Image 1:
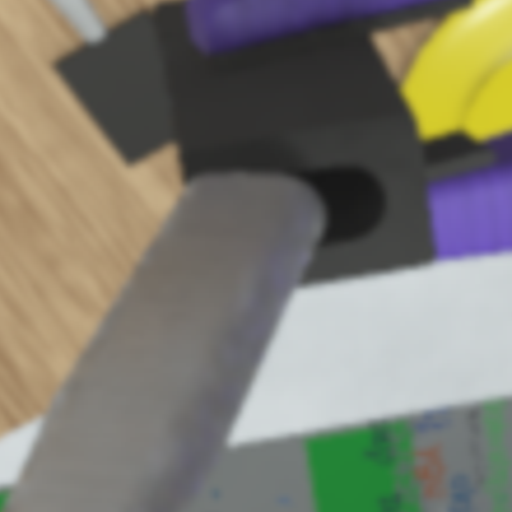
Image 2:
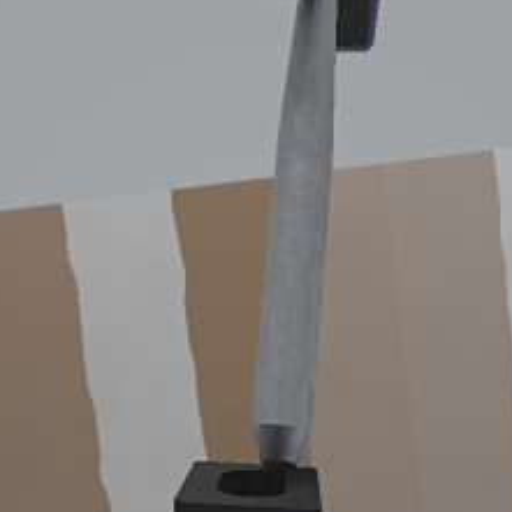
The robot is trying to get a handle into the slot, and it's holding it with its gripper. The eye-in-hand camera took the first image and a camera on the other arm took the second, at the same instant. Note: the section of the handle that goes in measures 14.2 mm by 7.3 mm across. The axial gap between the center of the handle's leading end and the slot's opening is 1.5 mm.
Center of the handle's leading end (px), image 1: (260, 194)
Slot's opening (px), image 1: (309, 209)
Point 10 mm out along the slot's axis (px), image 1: (324, 251)
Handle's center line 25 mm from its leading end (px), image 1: (198, 310)
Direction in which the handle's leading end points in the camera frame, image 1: [0.33, -0.30, 0.89]
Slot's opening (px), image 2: (252, 482)
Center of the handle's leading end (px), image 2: (279, 464)
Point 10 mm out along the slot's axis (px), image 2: (256, 403)
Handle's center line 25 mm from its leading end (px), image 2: (294, 281)
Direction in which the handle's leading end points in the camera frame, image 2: [-0.08, 0.97, -0.24]
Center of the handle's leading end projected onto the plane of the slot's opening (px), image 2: (278, 476)
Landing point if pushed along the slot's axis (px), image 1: (258, 188)
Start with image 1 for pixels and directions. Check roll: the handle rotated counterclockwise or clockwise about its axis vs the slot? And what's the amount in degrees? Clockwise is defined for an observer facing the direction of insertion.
6° clockwise
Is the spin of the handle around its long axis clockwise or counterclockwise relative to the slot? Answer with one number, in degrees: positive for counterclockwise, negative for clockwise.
-6
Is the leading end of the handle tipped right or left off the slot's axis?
Right
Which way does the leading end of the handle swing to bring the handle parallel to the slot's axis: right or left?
Left
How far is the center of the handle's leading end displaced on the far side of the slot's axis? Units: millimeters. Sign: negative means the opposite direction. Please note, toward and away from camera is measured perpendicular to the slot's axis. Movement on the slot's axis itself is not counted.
-4
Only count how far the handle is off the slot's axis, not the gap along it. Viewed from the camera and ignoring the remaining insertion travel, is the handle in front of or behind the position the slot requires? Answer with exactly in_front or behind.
in_front
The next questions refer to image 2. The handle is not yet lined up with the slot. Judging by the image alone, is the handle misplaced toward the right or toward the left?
Toward the right
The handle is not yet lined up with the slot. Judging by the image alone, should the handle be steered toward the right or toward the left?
Toward the left
